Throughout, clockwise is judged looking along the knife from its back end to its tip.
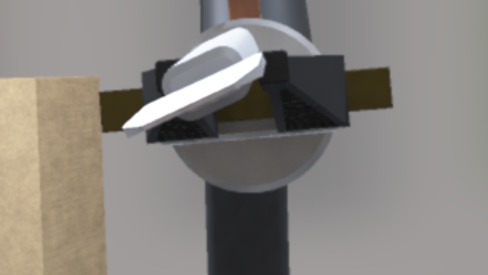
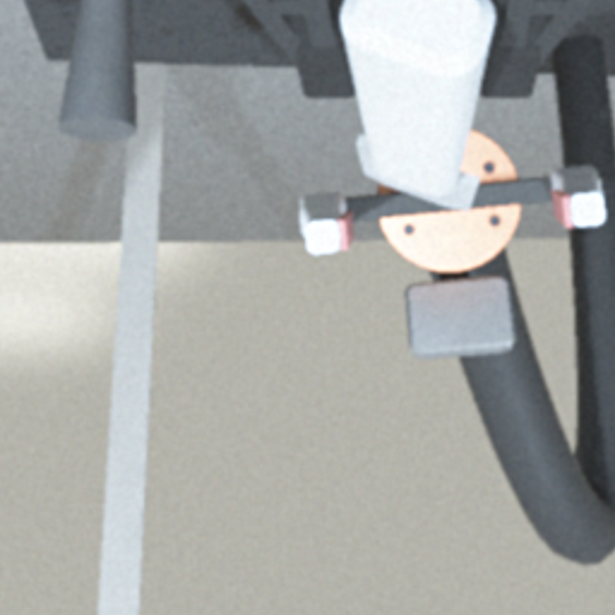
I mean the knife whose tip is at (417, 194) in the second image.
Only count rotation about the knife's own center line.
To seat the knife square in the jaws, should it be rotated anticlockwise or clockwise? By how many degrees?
20° anticlockwise
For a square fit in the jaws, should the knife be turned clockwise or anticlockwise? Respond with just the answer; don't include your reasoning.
Anticlockwise
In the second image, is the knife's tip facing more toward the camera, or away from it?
Away
